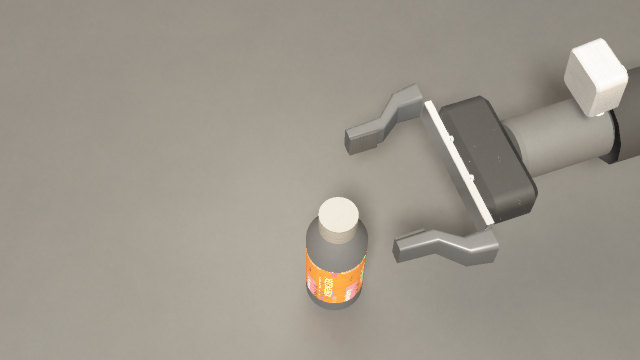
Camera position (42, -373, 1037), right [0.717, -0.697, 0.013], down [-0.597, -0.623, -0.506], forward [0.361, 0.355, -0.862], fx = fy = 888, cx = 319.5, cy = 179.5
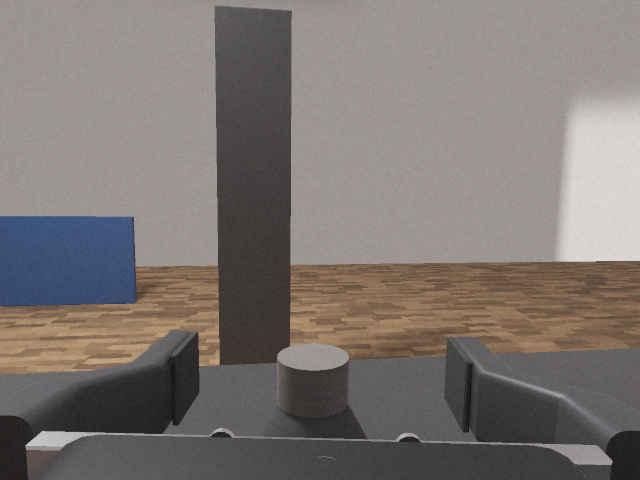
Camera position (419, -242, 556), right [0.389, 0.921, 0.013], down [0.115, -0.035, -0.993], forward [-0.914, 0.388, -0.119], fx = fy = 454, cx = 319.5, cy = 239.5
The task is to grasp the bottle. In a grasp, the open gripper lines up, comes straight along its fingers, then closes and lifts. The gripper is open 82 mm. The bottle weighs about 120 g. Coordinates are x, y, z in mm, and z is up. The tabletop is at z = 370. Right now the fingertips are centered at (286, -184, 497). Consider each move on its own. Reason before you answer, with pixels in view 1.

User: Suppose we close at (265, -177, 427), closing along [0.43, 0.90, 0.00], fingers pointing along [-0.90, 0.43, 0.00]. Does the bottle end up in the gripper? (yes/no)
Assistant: Open fingertips: (322, 206) and (358, 298)
Their height above the table: 57 mm
Way in: clear.
The fingers overlap it by 20 mm from their tips.
Width at the pads: 44 mm
Once gripped, the pads press on it about 10° from head-on.
Weight: about 120 g
Center of mass: (335, 256)
The pads can hold that.
Answer: yes

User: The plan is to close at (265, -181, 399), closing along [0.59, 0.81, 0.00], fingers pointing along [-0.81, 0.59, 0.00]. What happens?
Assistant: Open fingertips: (333, 223) and (350, 317)
Their height above the table: 29 mm
Way in: clear.
The fingers overlap it by 18 mm from their tips.
Width at the pads: 43 mm
Once gripped, the pads press on it about 15° from head-on.
Weight: about 120 g
Center of mass: (335, 256)
The pads can hold that.
Answer: It's held firmly, and lifts cleanly.

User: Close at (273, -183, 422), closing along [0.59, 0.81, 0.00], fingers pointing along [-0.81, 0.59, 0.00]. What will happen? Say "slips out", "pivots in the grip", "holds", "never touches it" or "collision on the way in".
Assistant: Open fingertips: (344, 205) and (361, 301)
Their height above the table: 52 mm
Way in: clear.
The fingers overlap it by 10 mm from their tips.
They meet a corner or a slope.
That's too steep for friction to hold.
Answer: slips out

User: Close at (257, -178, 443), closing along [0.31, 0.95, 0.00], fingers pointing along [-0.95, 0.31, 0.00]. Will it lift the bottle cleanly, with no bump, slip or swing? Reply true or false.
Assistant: Open fingertips: (309, 205) and (358, 294)
Their height above the table: 73 mm
Way in: clear.
The fingers overlap it by 27 mm from their tips.
Width at the pads: 45 mm
Once gripped, the pads press on it head-on.
Weight: about 120 g
Center of mass: (335, 256)
The pads can hold that.
Answer: true

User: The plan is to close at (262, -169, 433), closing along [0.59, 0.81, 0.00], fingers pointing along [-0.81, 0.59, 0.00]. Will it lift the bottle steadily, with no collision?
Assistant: Open fingertips: (321, 195) and (337, 292)
Their height above the table: 63 mm
Way in: clear.
The fingers overlap it by 27 mm from their tips.
Width at the pads: 45 mm
Once gripped, the pads press on it head-on.
Weight: about 120 g
Center of mass: (335, 256)
The pads can hold that.
Answer: Yes.

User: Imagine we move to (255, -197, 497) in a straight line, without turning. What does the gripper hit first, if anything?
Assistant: Path of the gripper's tip: (370, 194) to (352, 234)
Height above the table: 127 mm to 127 mm
Nothing is in the way.
Answer: Nothing
